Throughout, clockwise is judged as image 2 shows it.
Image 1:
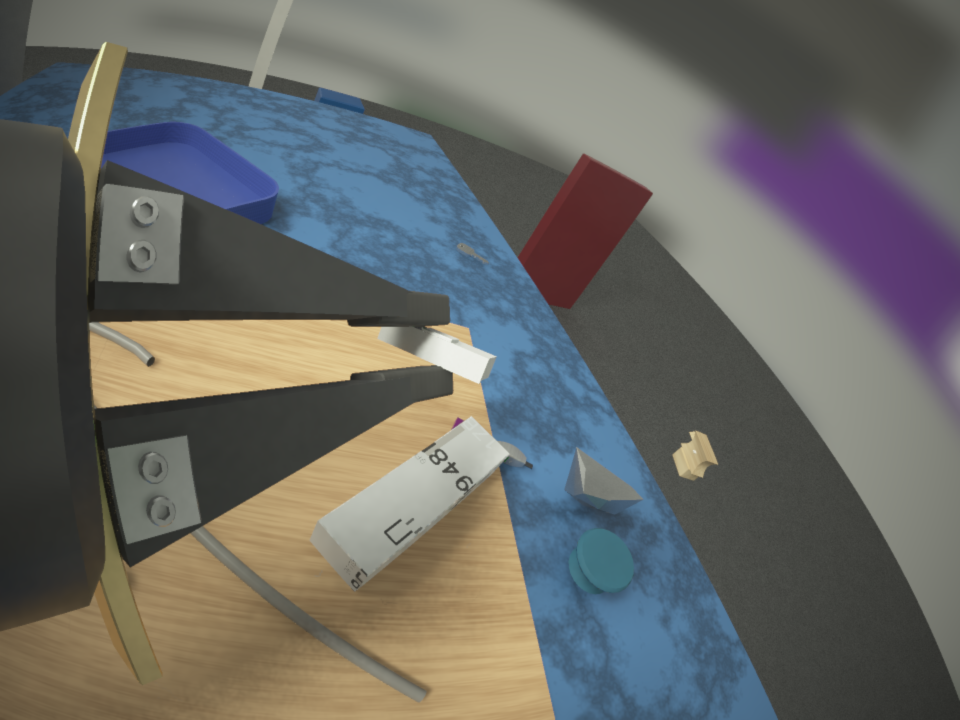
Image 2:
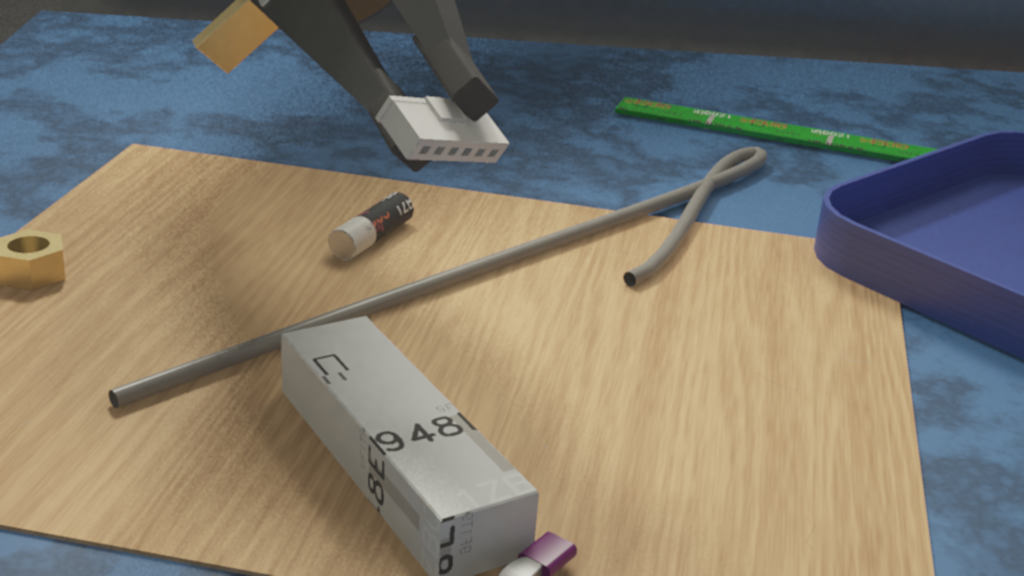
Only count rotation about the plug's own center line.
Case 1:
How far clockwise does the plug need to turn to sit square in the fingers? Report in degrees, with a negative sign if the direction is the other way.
+25
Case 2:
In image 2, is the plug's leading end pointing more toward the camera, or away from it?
toward
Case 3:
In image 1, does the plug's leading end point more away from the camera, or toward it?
away
